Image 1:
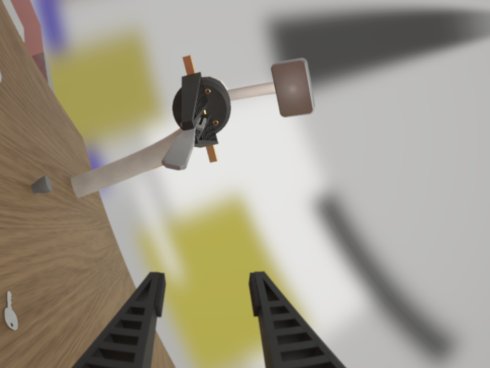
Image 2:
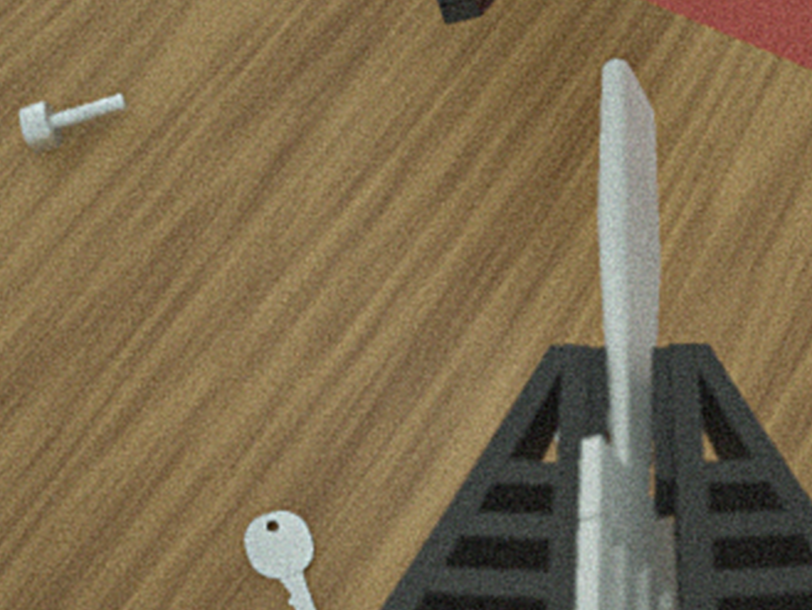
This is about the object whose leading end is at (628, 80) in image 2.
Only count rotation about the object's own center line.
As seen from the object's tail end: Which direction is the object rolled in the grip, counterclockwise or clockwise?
counterclockwise
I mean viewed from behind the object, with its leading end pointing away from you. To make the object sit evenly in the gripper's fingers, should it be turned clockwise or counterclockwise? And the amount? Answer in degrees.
25 degrees clockwise
